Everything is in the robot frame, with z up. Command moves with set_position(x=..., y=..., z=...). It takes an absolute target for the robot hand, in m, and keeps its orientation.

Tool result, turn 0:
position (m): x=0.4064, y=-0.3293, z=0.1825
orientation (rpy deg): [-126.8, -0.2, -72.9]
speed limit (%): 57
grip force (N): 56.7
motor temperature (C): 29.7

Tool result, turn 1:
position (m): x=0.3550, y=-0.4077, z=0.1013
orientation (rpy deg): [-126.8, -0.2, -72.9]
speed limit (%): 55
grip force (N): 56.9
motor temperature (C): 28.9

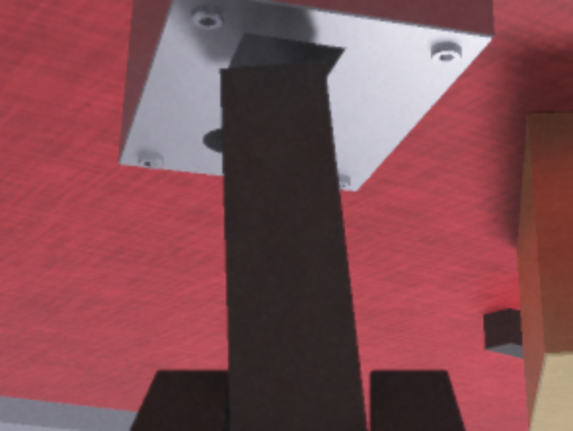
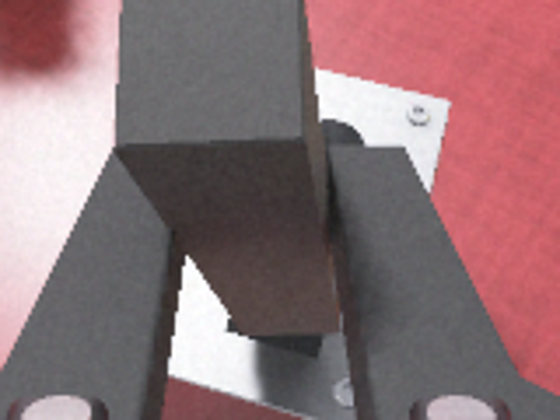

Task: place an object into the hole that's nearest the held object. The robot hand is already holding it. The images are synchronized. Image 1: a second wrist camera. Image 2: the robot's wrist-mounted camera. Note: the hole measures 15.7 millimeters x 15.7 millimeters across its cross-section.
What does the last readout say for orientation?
[-126.8, -0.2, -72.9]

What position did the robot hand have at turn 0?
x=0.4064, y=-0.3293, z=0.1825

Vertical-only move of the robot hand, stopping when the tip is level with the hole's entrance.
set_position(x=0.3550, y=-0.4077, z=0.0953)
